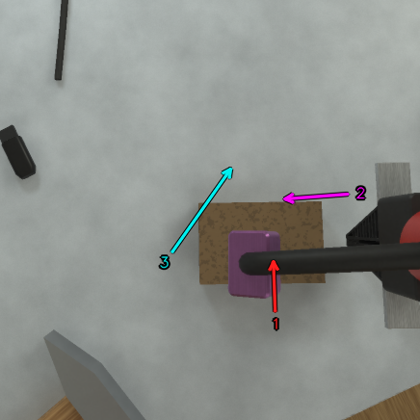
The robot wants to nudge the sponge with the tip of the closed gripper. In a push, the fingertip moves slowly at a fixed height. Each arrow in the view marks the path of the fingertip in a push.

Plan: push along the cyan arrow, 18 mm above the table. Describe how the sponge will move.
It slides, and turns clockwise by about 30° (seen from above).

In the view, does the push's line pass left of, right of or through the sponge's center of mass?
Left of it

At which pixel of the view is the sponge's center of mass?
[258, 241]

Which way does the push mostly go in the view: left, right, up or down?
up
